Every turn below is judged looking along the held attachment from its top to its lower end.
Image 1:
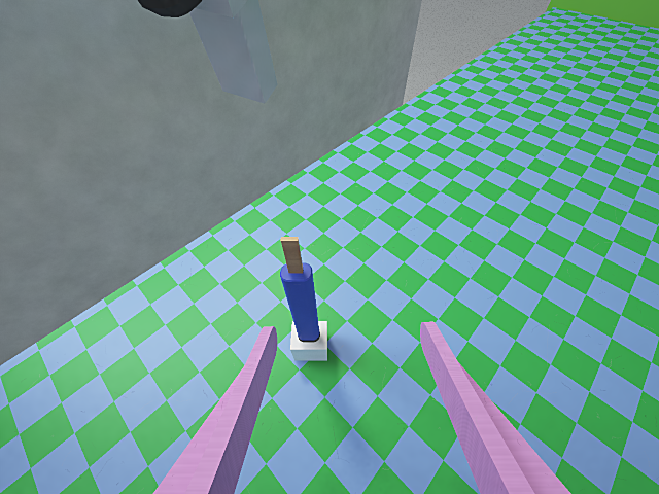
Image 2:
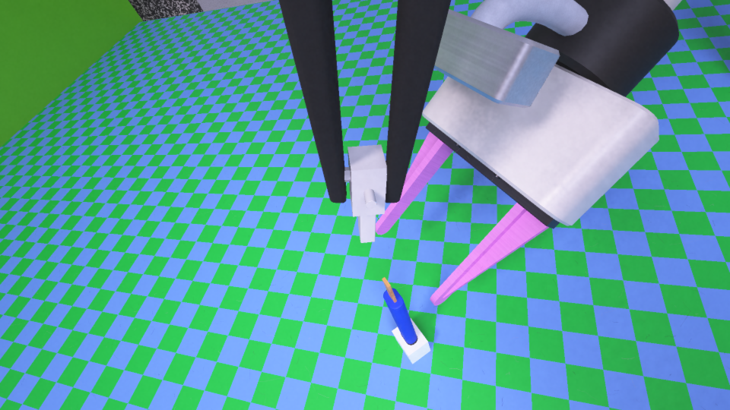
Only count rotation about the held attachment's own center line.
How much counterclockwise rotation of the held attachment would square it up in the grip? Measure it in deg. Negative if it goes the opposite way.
-7
